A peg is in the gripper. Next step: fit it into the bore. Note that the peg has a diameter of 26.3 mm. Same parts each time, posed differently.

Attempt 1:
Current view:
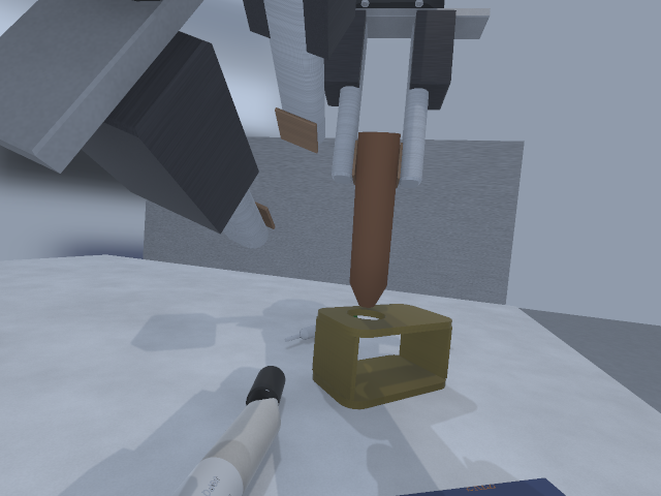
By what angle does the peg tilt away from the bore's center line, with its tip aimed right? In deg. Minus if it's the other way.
1
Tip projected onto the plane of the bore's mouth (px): (366, 308)

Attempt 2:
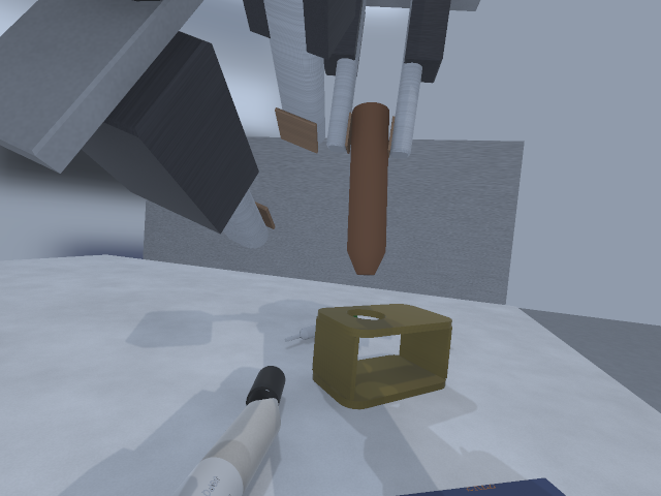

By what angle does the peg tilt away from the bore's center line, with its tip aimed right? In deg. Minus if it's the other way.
3
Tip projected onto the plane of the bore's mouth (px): (362, 312)

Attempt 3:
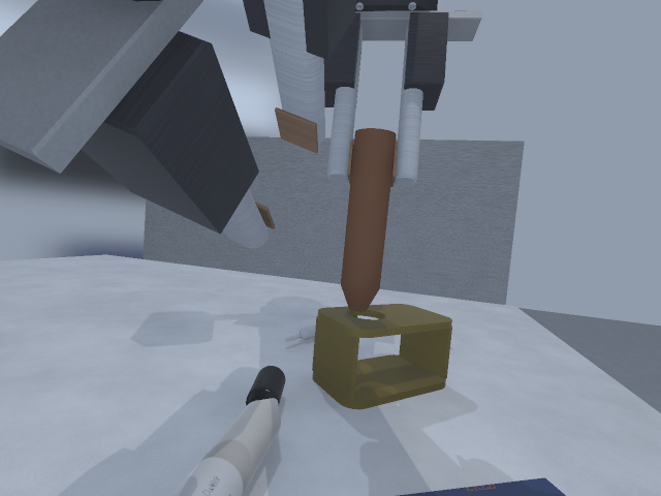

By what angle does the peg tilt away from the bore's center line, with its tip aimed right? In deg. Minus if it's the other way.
-1
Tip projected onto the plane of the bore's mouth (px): (357, 312)

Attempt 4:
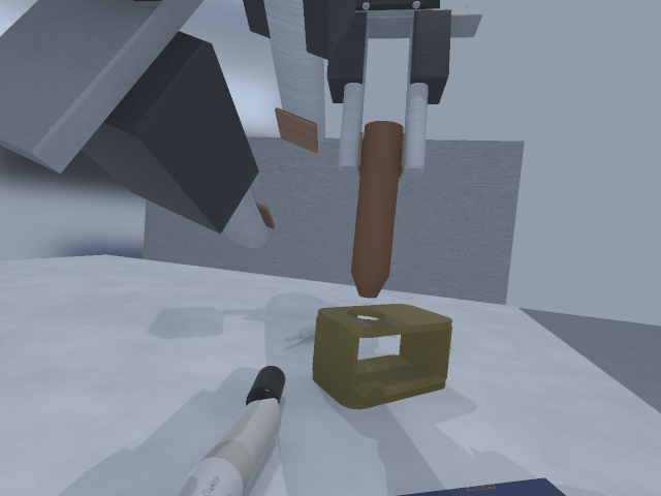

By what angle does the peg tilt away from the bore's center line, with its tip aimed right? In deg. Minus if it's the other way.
0
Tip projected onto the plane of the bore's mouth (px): (366, 311)

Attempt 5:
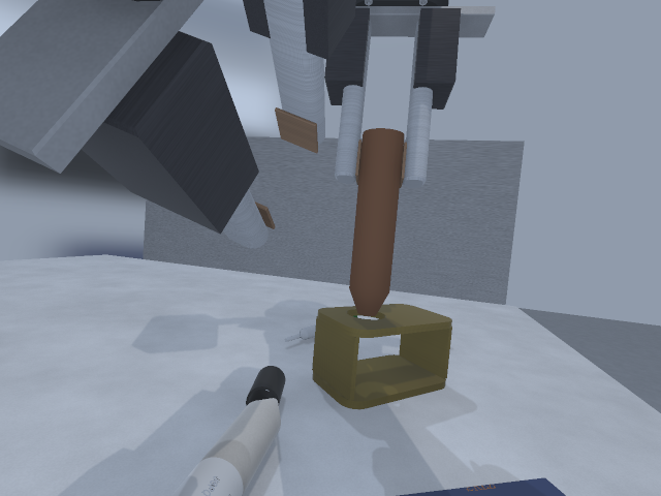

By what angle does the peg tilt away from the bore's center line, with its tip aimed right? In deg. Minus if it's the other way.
0
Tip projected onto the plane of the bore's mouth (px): (366, 316)

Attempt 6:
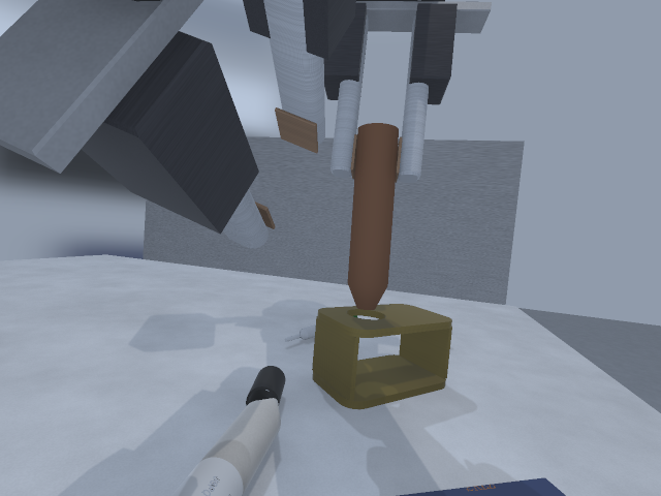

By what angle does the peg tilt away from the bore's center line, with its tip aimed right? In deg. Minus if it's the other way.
1
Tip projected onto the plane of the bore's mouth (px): (365, 315)

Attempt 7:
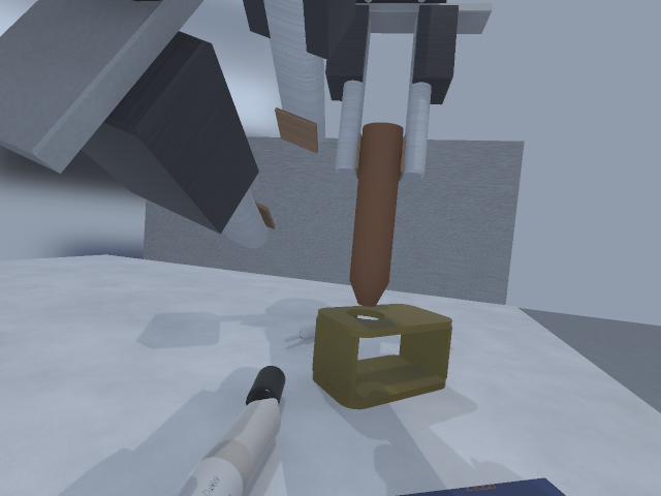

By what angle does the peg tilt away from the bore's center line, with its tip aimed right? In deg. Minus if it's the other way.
0
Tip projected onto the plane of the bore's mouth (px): (366, 314)

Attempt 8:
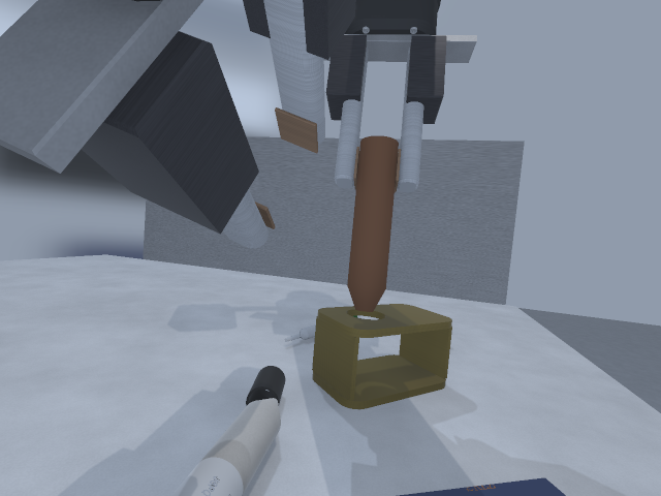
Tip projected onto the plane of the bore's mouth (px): (364, 313)
